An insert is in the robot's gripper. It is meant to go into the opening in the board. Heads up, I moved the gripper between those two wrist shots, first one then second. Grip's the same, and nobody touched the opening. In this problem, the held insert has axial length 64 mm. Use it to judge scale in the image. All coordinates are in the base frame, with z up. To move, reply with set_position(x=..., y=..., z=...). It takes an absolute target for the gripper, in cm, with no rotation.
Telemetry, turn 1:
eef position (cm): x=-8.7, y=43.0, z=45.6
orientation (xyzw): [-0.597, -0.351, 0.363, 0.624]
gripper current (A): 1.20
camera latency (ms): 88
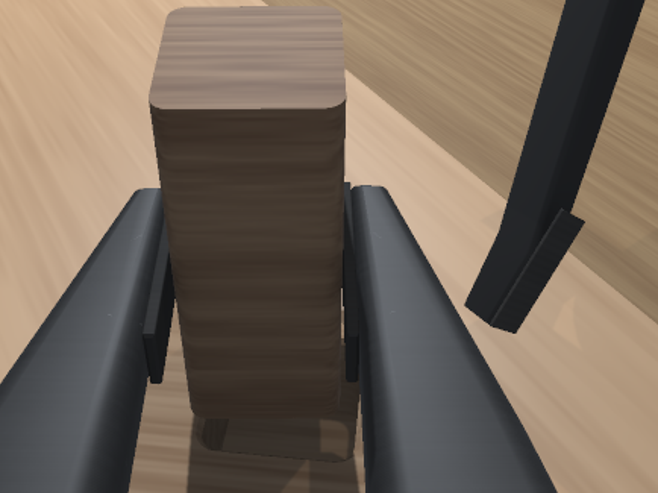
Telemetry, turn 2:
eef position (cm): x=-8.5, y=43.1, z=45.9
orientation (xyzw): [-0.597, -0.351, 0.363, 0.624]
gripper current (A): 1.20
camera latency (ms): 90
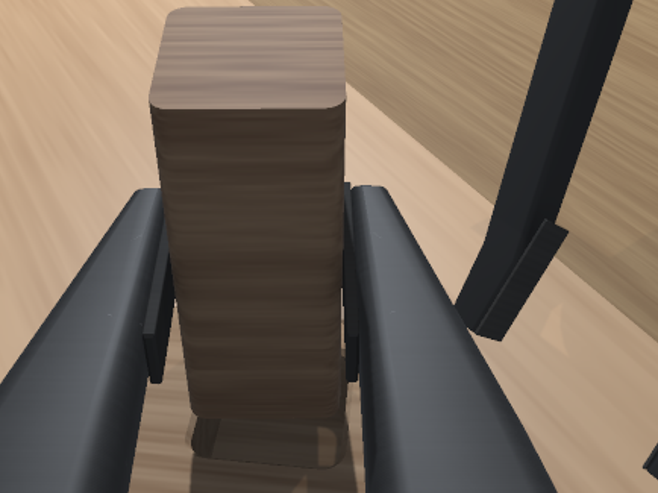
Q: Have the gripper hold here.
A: set_position(x=-8.5, y=43.1, z=45.9)
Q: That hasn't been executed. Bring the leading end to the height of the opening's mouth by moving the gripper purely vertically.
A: set_position(x=-8.5, y=43.1, z=45.1)
